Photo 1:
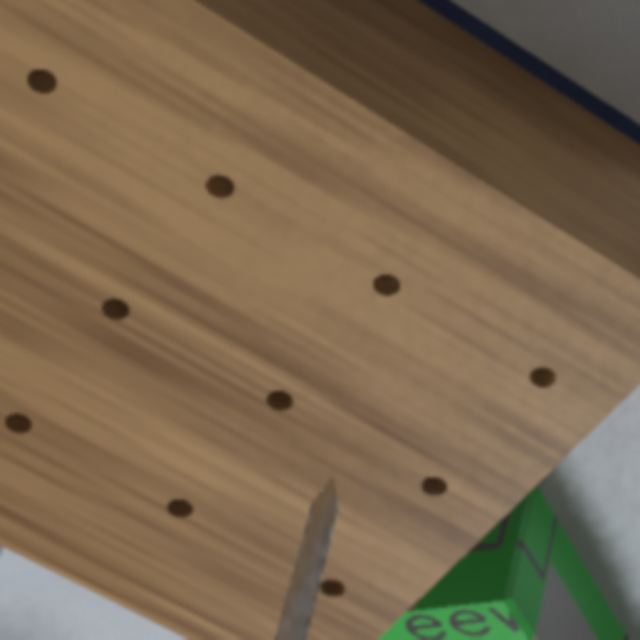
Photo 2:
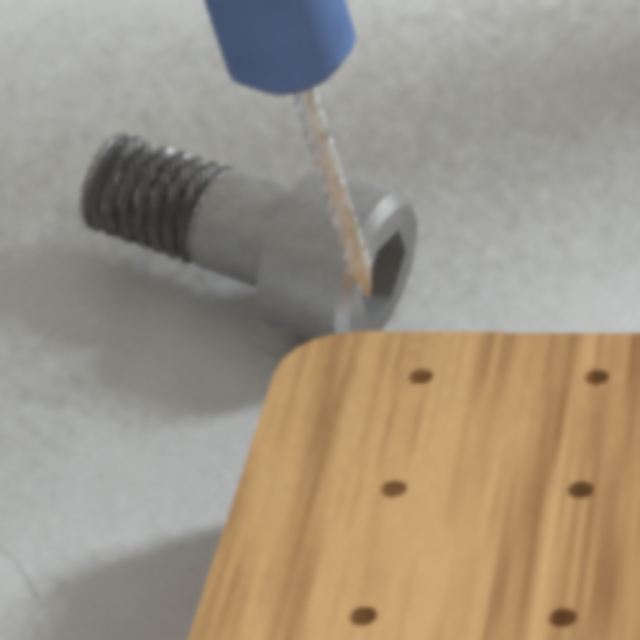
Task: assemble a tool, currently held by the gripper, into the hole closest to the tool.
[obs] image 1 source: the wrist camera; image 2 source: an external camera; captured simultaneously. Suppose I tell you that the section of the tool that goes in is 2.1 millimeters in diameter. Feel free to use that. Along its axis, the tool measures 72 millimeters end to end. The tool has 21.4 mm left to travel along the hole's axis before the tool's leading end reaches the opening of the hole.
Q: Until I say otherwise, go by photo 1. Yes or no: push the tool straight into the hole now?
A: No. Swing the tool's rear end 9° farther from the camera, pivoting on its leading end. Then guide it straight in.
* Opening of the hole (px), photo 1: [386, 285]
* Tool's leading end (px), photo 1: [332, 479]
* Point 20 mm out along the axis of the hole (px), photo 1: [336, 467]
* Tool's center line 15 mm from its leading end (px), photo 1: [291, 634]
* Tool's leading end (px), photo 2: [368, 296]
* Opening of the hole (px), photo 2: [393, 488]
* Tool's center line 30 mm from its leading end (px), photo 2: [277, 7]
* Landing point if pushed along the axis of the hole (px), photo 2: [389, 490]
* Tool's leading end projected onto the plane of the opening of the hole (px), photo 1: [386, 281]

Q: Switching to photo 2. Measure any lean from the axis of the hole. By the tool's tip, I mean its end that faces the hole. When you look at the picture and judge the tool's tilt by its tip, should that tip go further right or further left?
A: The tip should go further left.

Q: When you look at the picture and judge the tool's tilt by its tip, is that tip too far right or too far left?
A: The tip is too far right.

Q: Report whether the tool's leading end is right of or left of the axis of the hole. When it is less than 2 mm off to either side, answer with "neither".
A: neither
